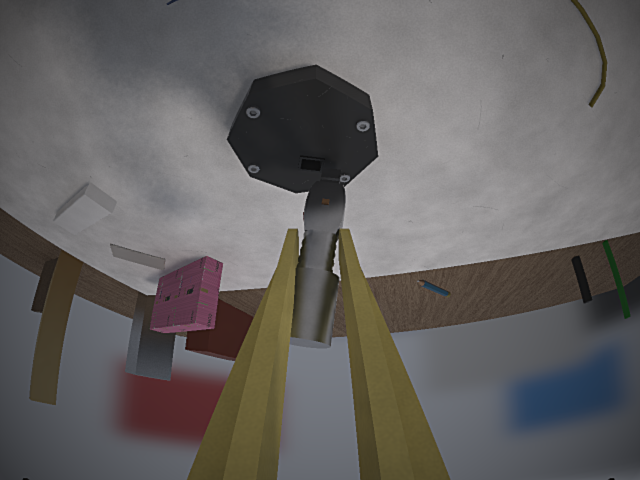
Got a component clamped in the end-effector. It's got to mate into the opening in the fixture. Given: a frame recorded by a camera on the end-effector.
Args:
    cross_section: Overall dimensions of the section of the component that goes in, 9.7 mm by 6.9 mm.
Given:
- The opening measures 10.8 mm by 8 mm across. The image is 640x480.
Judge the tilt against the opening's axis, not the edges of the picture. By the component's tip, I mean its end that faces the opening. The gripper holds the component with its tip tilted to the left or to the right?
The tip is tilted to the right.
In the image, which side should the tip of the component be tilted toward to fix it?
Left
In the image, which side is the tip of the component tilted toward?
Right
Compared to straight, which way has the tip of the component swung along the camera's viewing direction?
Away from the camera
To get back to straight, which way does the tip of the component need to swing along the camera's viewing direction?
Toward the camera
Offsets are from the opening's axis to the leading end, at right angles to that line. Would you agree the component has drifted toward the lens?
No
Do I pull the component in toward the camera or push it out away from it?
Pull it in toward the camera, 2.0 mm.
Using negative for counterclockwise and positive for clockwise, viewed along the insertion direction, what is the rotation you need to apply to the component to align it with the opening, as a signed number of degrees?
+9.3°
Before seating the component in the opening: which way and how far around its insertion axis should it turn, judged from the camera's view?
clockwise 9.3°
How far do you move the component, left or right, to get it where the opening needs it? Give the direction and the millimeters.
11.1 mm left
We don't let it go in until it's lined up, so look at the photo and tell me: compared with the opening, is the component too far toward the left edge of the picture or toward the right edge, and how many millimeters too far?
Toward the right edge, 11.1 mm
